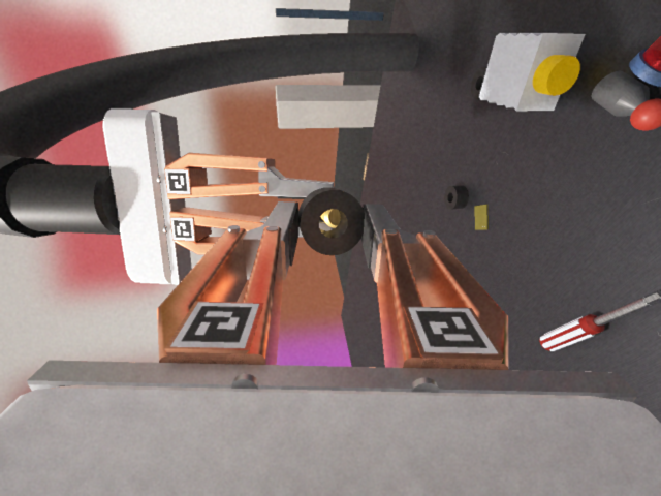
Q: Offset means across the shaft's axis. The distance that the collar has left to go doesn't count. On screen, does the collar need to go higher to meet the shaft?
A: No
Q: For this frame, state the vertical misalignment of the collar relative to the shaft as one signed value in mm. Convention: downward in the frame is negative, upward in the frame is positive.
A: +1.0 mm
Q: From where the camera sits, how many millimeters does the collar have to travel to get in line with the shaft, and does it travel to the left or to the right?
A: 6.5 mm, to the right
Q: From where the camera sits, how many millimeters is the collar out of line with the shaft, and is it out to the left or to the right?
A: 6.5 mm, to the left
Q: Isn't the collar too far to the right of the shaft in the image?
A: No
